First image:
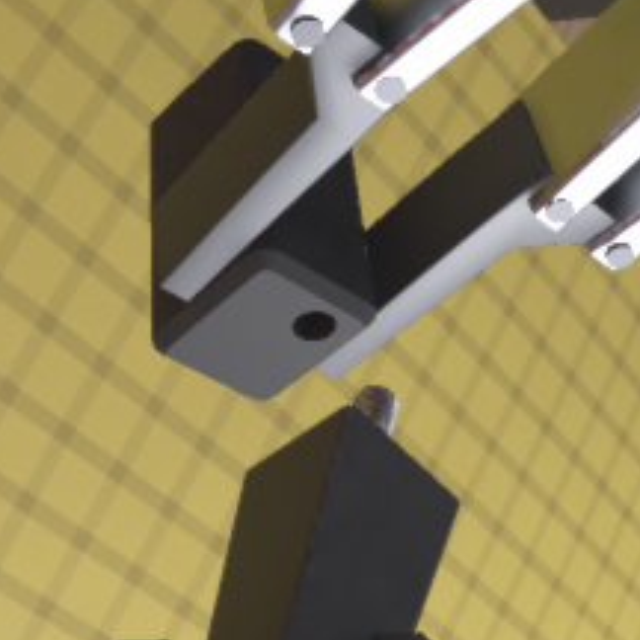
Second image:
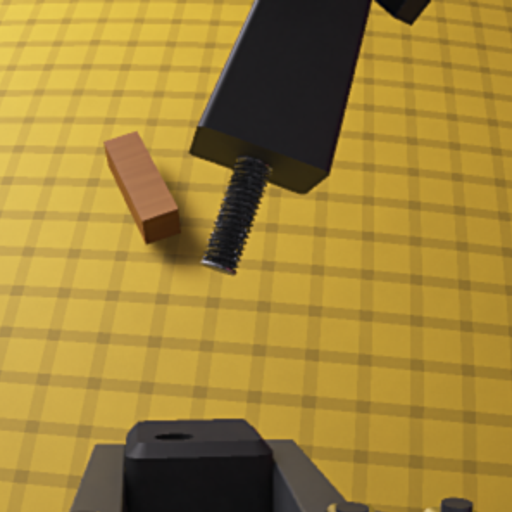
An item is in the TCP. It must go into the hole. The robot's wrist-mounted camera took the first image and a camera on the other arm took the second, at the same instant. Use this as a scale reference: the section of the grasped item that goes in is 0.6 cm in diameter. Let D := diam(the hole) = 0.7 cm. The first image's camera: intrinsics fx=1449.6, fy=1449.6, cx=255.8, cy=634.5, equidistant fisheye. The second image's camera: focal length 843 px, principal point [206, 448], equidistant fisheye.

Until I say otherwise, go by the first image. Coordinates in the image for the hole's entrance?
[314, 326]
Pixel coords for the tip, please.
[377, 400]
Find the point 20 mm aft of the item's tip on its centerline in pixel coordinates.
[347, 501]
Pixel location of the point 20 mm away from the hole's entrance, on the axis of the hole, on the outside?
[325, 427]
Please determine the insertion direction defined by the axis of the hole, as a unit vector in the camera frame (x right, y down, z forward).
[-0.05, -0.87, 0.49]
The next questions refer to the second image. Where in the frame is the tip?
[218, 269]
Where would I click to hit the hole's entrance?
[174, 436]
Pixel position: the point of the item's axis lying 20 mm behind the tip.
[259, 149]
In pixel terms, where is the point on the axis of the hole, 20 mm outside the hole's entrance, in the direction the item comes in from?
[172, 321]
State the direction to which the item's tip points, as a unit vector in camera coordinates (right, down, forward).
[-0.32, 0.94, 0.10]
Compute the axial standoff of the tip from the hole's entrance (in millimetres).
28.4
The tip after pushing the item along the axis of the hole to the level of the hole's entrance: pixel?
[219, 453]
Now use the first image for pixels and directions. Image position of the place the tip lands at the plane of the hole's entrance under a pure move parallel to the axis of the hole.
[356, 250]
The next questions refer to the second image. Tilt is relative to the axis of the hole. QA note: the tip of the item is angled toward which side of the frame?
Left
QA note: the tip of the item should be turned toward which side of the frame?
Right
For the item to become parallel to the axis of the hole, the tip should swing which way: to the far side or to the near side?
far side
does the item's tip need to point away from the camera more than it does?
yes
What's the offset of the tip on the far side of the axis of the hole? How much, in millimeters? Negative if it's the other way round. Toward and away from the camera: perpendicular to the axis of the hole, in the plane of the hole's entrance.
-15.8
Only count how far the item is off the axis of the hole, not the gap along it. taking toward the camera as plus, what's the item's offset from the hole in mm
+15.8 mm
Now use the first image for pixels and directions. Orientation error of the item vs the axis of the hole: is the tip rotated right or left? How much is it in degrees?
16 degrees right
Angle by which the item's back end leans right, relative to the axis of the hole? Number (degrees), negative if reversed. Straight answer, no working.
-16
